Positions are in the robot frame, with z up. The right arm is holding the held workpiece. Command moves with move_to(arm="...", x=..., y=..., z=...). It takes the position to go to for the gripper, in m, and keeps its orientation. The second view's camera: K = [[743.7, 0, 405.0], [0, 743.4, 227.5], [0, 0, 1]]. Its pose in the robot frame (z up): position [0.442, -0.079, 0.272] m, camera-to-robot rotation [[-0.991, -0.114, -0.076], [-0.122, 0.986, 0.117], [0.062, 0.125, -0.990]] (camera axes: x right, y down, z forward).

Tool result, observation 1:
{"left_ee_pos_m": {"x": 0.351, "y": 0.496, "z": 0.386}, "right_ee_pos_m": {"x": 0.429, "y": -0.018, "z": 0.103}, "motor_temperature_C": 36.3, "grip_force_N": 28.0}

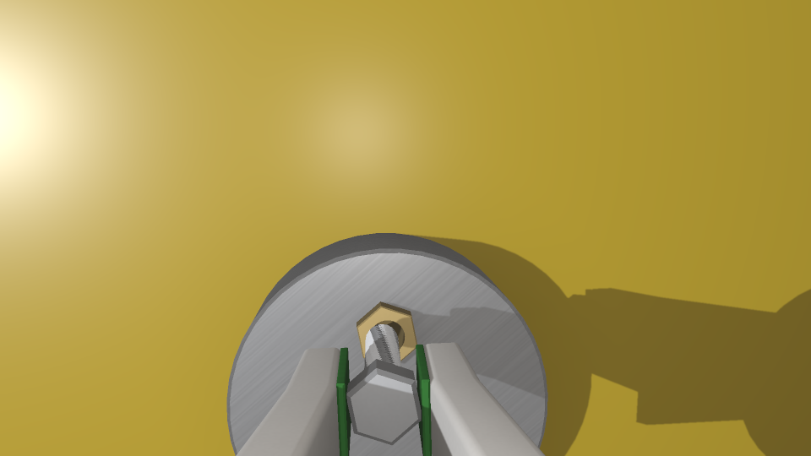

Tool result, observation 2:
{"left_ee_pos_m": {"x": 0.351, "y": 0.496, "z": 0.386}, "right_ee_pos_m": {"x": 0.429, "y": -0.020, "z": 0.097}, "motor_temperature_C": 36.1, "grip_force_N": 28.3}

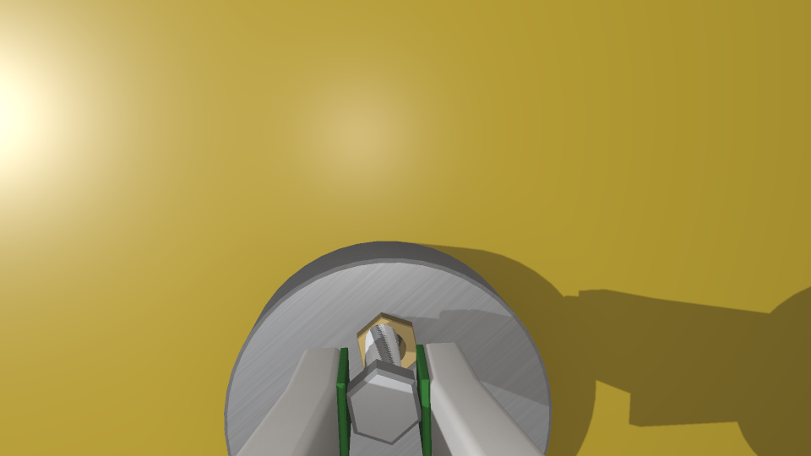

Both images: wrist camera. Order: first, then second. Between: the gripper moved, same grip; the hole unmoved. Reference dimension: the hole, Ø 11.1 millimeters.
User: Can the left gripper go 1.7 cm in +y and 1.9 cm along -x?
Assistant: move_to(arm="left", x=0.332, y=0.513, z=0.386)
